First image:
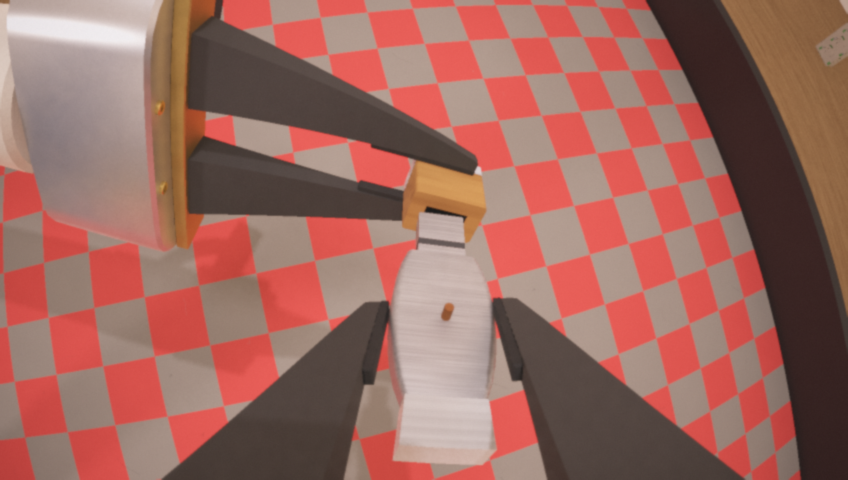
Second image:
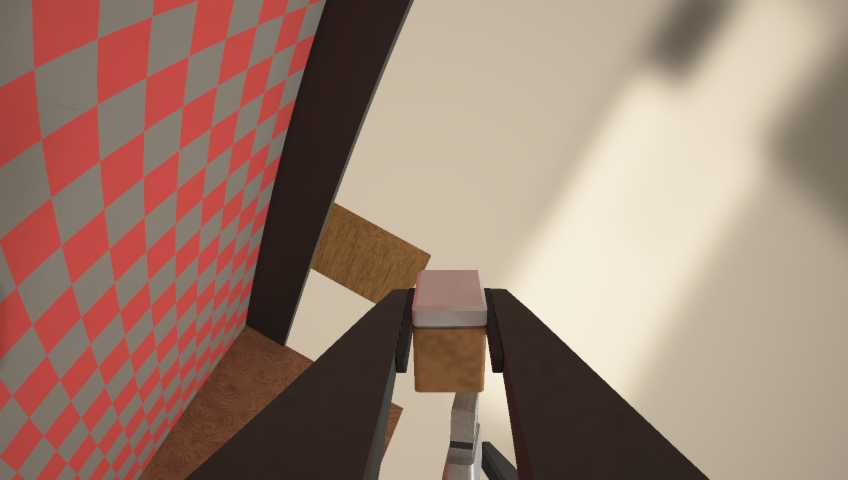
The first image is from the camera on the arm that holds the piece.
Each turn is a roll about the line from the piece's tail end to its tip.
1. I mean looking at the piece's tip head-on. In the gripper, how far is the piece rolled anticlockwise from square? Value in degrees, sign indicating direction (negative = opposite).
12
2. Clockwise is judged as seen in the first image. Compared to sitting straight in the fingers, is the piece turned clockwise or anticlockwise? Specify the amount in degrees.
12° clockwise
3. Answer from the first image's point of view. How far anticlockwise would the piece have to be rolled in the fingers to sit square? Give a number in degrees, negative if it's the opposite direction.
12
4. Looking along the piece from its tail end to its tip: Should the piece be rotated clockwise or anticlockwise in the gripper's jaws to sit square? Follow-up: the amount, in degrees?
12° anticlockwise
